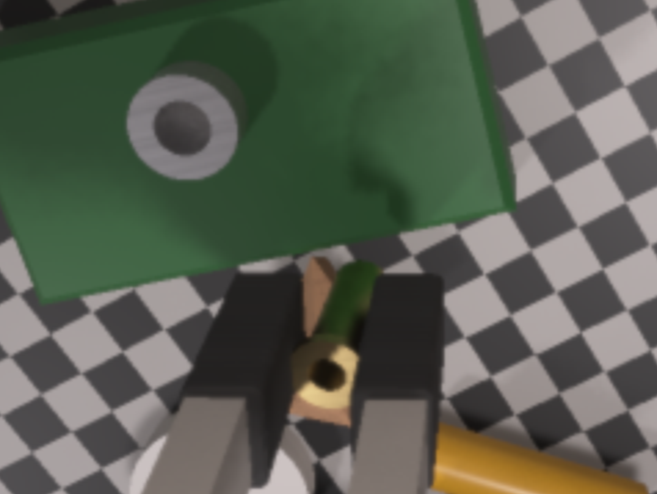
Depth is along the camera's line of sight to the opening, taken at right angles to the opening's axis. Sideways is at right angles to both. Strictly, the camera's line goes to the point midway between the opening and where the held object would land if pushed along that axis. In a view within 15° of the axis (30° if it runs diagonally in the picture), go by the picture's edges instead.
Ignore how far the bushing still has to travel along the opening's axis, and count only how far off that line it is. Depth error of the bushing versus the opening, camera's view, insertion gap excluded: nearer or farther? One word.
farther

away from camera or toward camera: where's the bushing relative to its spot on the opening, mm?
away from camera, 11.3 mm

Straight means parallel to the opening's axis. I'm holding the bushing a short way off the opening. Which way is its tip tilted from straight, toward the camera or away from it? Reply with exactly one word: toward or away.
toward

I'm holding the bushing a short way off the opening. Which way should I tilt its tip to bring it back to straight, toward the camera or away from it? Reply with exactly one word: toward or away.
away

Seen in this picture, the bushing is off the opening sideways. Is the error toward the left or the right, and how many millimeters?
Toward the right, 37.4 mm

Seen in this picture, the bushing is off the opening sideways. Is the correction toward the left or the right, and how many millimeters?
Toward the left, 37.4 mm

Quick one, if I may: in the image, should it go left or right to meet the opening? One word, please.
left

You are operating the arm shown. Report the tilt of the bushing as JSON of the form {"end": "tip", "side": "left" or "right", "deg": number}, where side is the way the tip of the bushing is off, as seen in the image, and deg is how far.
{"end": "tip", "side": "right", "deg": 2}

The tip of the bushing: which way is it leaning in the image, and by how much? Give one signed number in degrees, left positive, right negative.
-2°

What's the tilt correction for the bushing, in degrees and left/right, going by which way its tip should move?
2° left
